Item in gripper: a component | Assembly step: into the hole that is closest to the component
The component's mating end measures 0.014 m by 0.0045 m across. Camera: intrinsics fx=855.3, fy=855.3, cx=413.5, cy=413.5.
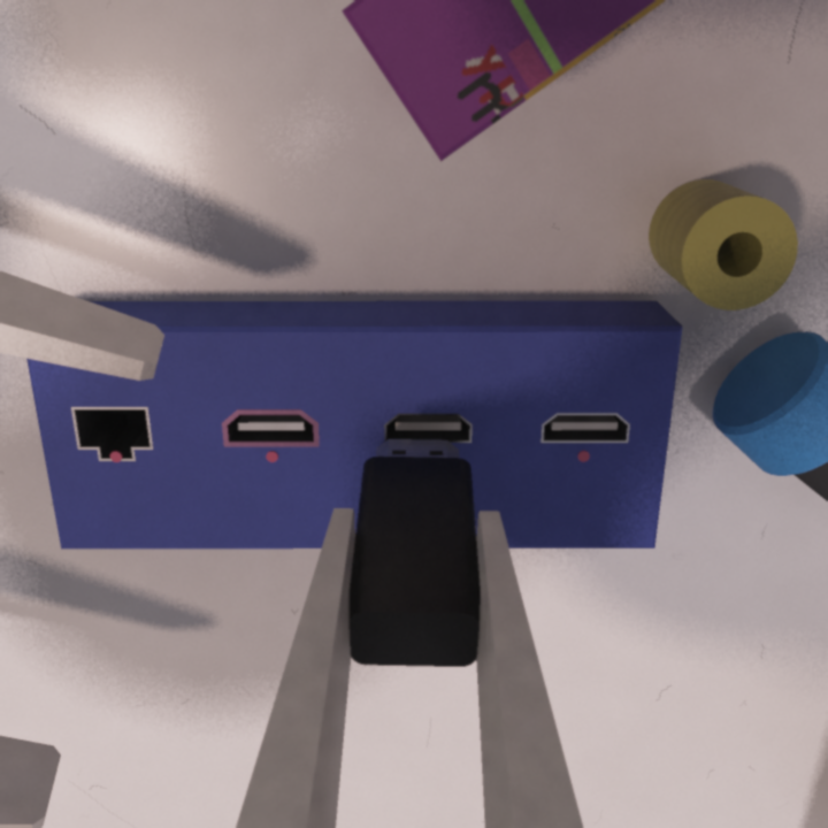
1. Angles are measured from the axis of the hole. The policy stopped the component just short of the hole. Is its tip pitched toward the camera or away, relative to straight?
Its tip is pitched toward the camera.

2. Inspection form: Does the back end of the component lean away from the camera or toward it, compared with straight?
The back end leans 9° away from the camera.

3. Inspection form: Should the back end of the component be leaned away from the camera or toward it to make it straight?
The back end should be leaned 9° toward the camera.

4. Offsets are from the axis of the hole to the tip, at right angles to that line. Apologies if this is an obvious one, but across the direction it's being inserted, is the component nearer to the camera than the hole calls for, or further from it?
further

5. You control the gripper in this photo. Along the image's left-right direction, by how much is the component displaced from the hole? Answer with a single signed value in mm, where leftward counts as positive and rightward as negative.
+2 mm
